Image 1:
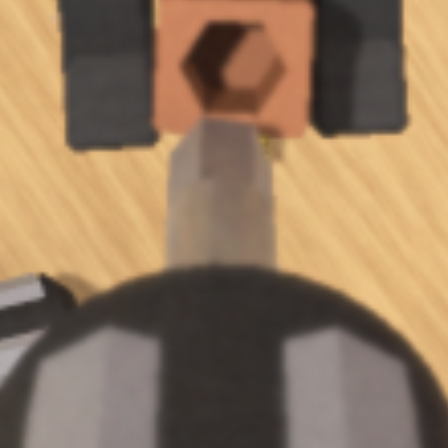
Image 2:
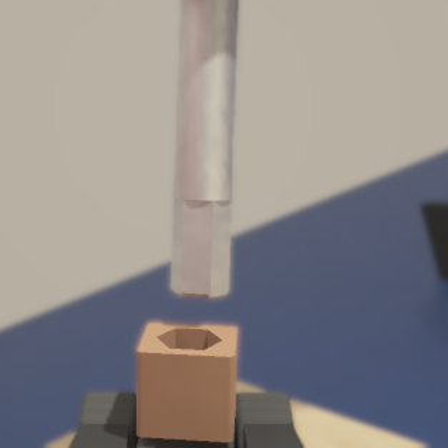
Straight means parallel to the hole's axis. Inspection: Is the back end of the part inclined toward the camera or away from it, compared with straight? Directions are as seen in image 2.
The back end is inclined 9° away from the camera.
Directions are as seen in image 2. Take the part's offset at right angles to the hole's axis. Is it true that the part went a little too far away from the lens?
Yes
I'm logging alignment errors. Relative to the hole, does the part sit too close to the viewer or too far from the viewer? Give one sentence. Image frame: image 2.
It sits too far from the viewer.
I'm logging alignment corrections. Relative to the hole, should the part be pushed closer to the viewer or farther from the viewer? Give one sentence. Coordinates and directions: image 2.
It should be pushed closer to the viewer.
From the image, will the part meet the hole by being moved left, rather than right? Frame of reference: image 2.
Yes
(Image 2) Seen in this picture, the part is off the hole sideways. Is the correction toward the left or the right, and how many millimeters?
Toward the left, 0.9 mm
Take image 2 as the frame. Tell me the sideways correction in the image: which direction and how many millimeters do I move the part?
Left, 0.9 mm
